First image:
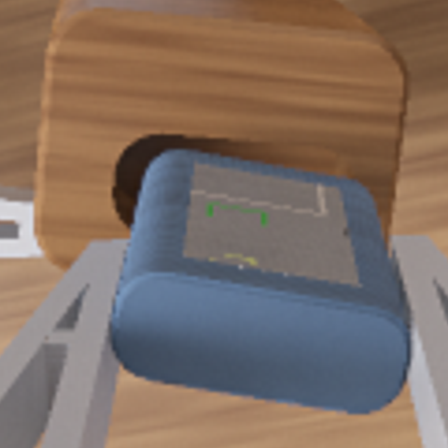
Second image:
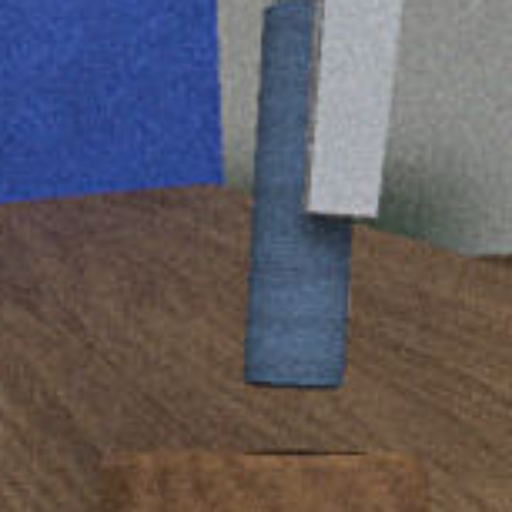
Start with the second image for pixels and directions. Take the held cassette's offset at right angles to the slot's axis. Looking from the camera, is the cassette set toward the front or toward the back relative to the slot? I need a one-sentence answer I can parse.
It is set toward the back.
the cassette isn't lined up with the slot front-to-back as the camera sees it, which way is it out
back, away from the camera
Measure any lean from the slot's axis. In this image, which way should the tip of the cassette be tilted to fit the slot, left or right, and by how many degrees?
Right, 3.2 degrees
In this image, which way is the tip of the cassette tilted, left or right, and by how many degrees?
Left, 3.2 degrees
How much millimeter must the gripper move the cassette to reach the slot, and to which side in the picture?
0.6 mm to the right
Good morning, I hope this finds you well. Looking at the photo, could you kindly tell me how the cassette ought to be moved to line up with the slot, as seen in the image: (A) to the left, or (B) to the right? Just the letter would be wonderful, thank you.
B
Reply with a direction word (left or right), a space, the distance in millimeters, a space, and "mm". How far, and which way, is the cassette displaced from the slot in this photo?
left 0.6 mm
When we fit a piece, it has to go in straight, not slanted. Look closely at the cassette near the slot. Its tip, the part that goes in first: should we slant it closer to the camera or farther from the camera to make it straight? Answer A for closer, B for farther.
A
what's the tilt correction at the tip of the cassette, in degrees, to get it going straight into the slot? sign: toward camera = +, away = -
+5.2°
